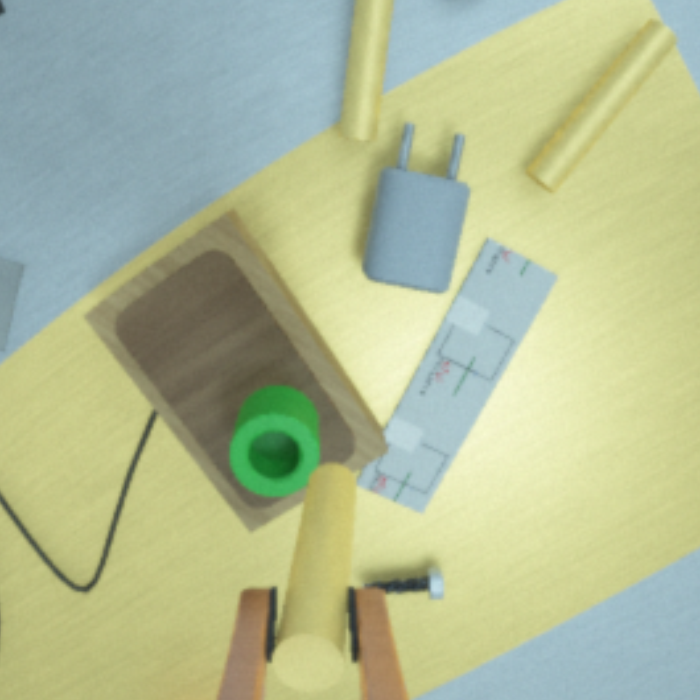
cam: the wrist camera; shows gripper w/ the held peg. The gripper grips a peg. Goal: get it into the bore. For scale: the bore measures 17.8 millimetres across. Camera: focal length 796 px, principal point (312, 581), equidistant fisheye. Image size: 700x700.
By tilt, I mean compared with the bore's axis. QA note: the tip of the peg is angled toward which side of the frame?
Right
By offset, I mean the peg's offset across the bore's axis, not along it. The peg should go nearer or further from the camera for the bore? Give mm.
Further, 9.6 mm.
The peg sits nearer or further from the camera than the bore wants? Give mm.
Nearer, 9.6 mm.
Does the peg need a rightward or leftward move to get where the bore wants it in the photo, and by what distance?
Leftward, 18.6 mm
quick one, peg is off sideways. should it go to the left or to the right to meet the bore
to the left
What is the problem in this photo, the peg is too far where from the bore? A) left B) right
B
